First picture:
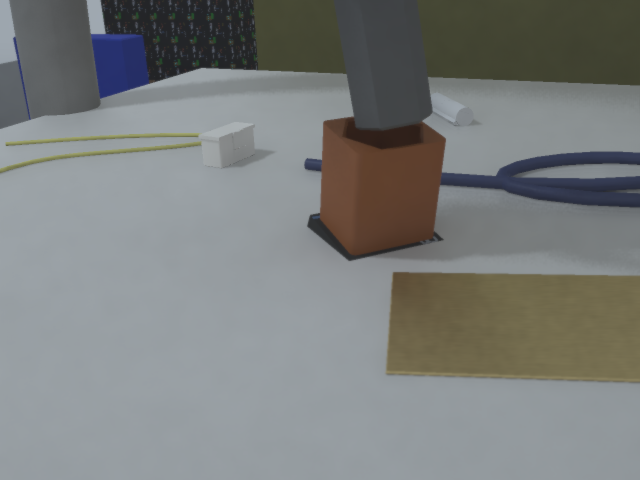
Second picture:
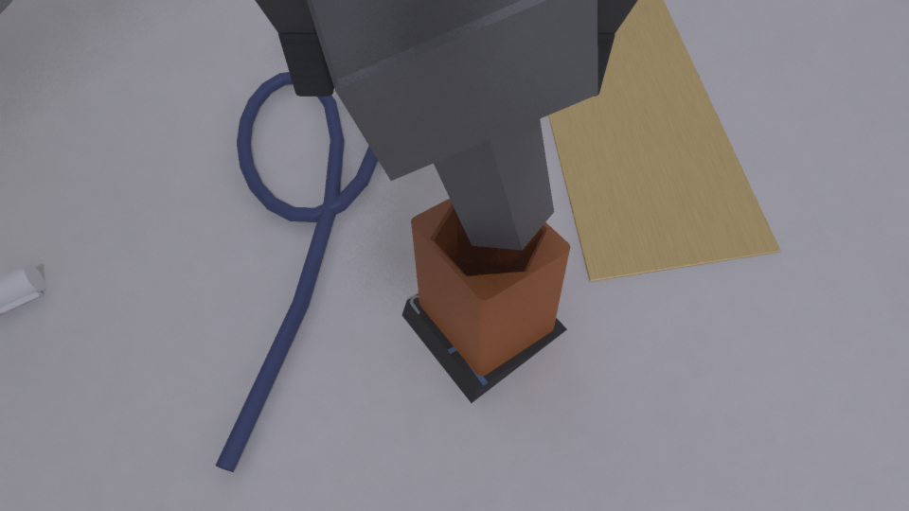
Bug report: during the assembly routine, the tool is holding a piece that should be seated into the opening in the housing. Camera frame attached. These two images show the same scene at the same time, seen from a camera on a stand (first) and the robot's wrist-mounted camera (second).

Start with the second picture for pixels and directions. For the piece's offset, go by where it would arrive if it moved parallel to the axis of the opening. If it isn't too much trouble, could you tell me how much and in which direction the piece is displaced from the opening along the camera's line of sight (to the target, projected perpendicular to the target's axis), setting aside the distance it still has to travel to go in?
5.0 mm away from the camera
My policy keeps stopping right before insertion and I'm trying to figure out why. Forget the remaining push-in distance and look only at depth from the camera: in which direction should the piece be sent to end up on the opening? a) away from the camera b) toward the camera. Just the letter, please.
b
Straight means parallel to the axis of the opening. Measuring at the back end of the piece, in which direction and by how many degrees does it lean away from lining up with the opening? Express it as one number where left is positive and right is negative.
+10°
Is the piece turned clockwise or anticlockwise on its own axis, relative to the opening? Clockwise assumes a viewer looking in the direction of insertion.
clockwise
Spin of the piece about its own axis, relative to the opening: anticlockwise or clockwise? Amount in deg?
18 degrees clockwise
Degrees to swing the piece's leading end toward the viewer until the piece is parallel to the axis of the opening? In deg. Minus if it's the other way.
16
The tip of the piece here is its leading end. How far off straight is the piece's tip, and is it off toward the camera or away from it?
16°, away from the camera
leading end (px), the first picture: (394, 122)
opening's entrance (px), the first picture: (383, 130)
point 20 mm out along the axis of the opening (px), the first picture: (387, 82)
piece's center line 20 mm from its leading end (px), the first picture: (386, 71)
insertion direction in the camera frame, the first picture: [-0.03, 0.84, 0.53]
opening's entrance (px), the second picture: (489, 233)
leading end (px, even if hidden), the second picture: (504, 210)
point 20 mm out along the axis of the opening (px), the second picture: (491, 187)
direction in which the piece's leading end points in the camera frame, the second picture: [0.22, 0.39, 0.90]
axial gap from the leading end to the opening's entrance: 5.7 mm
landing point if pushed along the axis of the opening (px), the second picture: (503, 222)
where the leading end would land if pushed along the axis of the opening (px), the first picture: (393, 136)
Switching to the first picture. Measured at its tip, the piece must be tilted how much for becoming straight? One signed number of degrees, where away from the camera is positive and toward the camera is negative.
+13°
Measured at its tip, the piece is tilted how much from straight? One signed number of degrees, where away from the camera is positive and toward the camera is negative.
-13°
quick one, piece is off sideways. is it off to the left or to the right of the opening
to the right
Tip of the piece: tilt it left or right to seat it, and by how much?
Left by 14°
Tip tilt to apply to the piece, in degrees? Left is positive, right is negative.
+14°
